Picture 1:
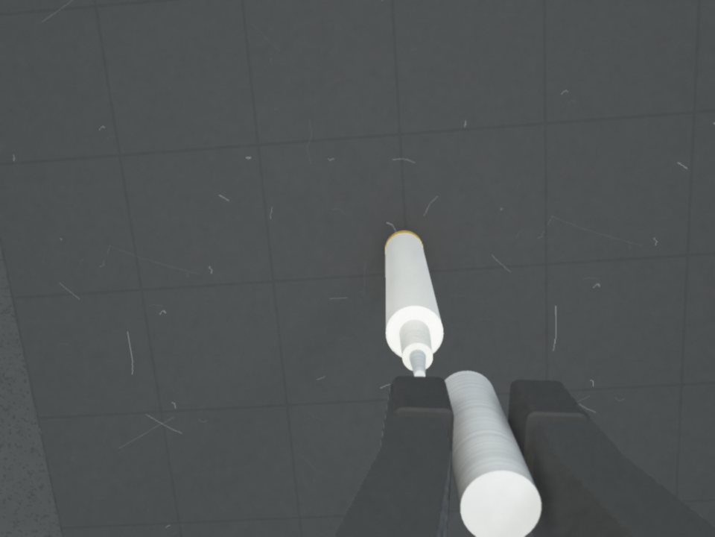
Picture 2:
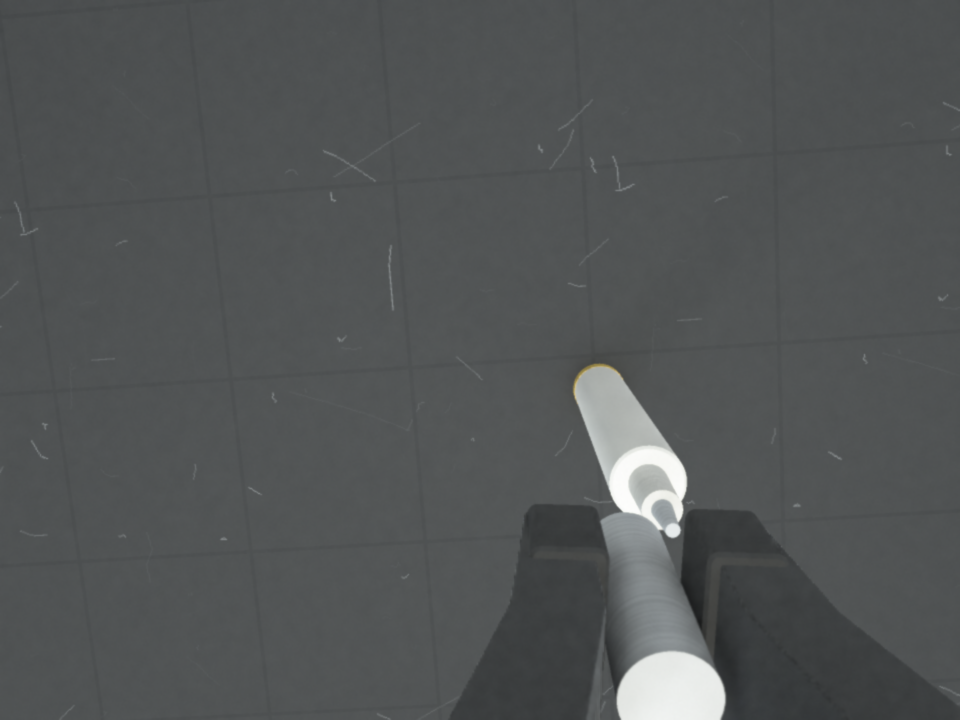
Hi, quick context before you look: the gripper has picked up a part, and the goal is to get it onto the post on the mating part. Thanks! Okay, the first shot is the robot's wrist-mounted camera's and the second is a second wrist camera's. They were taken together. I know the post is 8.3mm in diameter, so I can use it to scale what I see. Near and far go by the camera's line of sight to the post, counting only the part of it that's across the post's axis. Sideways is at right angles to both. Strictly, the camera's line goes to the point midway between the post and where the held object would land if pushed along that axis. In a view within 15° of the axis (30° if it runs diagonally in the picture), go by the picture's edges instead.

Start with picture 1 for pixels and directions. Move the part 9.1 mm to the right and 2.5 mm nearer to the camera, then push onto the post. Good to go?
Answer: Not yet. That move goes the wrong way. Swing the part's rear end 3° further from the camera, pivoting on its leading end. Move the part 9.1 mm to the left and 2.5 mm nearer to the camera. Then push it straight on.
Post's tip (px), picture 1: (419, 375)
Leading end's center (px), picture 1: (466, 397)
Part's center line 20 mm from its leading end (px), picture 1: (479, 439)
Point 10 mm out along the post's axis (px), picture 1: (422, 394)
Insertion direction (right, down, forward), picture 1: [0.04, -0.25, 0.97]
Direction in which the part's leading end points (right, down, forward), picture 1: [0.04, -0.20, 0.98]
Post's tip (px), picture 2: (672, 530)
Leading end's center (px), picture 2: (624, 547)
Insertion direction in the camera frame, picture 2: [0.03, -0.15, 0.99]
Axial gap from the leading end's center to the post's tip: 9.9 mm
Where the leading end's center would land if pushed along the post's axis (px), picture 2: (617, 526)
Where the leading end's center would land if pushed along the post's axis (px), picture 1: (461, 378)
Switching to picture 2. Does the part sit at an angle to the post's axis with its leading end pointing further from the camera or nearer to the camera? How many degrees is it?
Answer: Nearer, 2°
